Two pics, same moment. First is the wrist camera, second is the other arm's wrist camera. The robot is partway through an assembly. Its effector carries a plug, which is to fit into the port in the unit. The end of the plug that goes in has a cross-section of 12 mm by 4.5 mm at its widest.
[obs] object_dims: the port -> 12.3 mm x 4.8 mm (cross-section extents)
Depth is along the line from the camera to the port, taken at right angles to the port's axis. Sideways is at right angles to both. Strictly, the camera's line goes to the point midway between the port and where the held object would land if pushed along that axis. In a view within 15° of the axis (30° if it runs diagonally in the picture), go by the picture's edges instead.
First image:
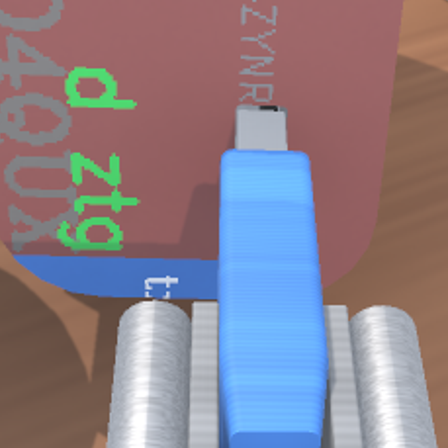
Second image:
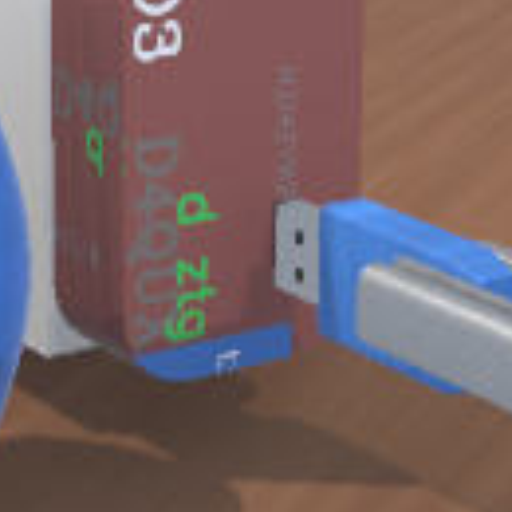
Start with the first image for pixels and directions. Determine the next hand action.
It's lined up and straight, so push it straight in.
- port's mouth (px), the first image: (259, 162)
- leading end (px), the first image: (258, 164)
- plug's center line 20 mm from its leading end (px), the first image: (263, 289)
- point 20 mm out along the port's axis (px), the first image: (264, 287)
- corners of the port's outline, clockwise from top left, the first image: (236, 104), (287, 106), (281, 216), (232, 214)
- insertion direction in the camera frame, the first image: [-0.06, -0.67, 0.74]
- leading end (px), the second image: (288, 243)
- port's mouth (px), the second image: (288, 241)
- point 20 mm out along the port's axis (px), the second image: (375, 279)
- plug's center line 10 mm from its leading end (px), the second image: (331, 261)
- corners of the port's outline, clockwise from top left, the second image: (274, 201), (303, 196), (301, 281), (273, 287)
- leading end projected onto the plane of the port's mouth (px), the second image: (287, 242)
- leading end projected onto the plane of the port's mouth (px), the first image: (258, 163)
